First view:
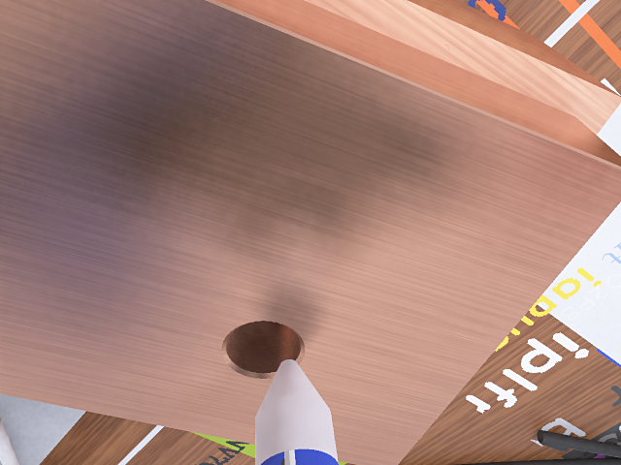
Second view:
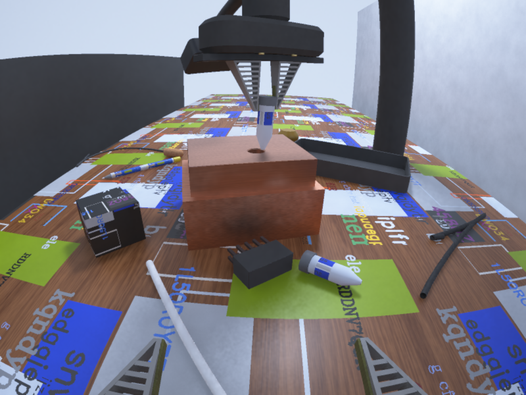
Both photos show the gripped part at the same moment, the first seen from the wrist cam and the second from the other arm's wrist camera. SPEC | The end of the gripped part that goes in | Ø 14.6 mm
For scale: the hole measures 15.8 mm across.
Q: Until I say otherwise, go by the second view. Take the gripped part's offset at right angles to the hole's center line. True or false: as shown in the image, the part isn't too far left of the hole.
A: True

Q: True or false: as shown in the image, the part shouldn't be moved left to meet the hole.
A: False

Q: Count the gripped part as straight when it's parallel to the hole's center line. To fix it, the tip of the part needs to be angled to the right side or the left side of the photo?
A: It needs to be angled to the right side.

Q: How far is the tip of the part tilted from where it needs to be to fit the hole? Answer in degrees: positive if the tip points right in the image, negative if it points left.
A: -3°

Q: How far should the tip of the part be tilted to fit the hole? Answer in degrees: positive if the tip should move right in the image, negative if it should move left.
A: +3°

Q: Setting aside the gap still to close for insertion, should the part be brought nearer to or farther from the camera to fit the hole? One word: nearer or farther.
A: nearer

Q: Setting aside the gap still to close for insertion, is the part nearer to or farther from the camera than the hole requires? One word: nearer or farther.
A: farther
